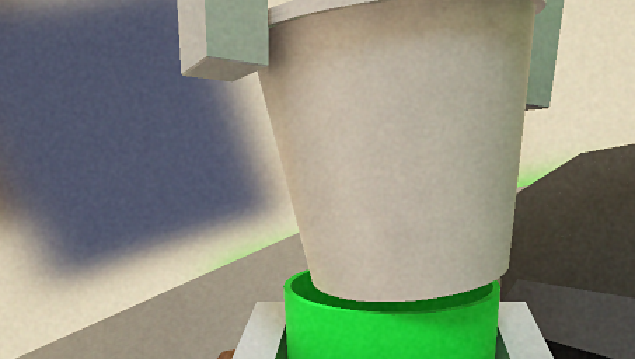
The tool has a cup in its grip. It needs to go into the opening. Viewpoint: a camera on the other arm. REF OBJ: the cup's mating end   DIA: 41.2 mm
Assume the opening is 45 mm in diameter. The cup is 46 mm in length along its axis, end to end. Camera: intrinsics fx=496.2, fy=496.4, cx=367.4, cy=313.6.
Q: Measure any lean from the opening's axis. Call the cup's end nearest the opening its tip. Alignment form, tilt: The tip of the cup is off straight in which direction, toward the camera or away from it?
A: The tip is off straight by 3.8° away from the camera.

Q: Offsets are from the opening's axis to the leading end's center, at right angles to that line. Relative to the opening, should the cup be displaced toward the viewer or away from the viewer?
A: Away from the viewer

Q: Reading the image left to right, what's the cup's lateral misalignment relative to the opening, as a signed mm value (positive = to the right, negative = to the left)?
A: +3.8 mm

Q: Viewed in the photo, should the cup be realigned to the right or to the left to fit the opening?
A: Left

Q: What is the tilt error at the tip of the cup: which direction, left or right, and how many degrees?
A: Right, 5.4°
